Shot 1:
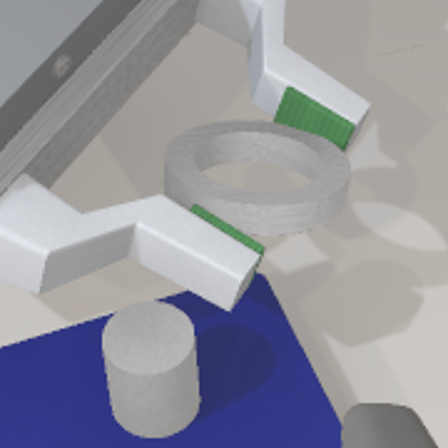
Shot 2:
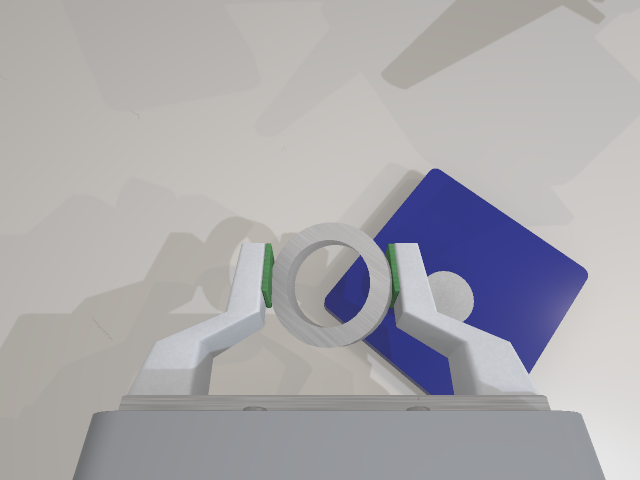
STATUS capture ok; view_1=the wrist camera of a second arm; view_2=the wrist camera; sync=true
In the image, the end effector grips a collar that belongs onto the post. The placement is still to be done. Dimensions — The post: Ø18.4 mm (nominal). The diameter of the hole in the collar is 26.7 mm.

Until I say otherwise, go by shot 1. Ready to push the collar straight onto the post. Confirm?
No. Tilt the collar's rear end 7.2° to the left and 17.9° nearer to the camera, pivoting on its leading end. Move the collar 24 mm to the left and 31 mm nearer to the camera. Then guide it straight on.
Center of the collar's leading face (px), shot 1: x=255, y=191
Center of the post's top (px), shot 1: x=148, y=337
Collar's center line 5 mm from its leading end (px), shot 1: x=257, y=169
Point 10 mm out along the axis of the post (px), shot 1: x=144, y=305
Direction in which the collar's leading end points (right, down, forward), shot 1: [-0.06, 0.88, 0.48]
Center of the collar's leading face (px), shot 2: x=333, y=285
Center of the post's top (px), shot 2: x=446, y=297
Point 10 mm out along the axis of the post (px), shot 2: x=457, y=292
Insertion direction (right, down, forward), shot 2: [0.00, 0.31, 0.95]
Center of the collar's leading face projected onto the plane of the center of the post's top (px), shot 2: x=332, y=289
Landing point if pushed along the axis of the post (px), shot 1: x=256, y=215
